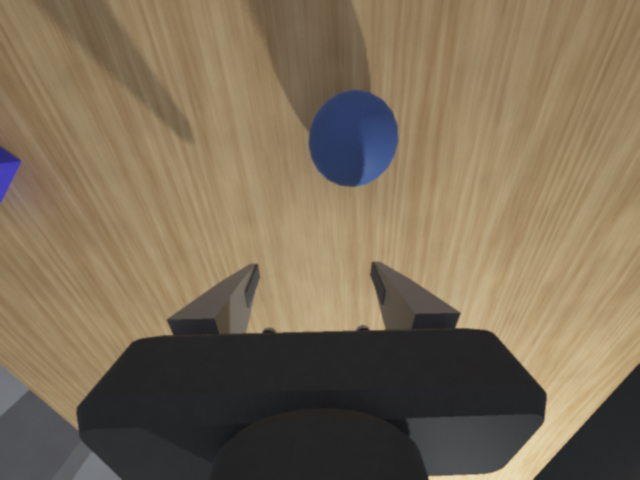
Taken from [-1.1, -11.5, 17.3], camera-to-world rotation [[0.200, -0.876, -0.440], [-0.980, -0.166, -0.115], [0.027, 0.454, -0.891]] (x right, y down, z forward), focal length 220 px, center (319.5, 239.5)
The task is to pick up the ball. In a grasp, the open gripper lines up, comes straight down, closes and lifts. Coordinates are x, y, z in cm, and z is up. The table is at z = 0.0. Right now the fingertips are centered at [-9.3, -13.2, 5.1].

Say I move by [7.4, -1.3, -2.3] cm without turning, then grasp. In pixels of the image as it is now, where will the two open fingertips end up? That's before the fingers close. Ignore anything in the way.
[298, 153] and [418, 153]

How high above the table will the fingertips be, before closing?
2.9 cm

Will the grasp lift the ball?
Yes
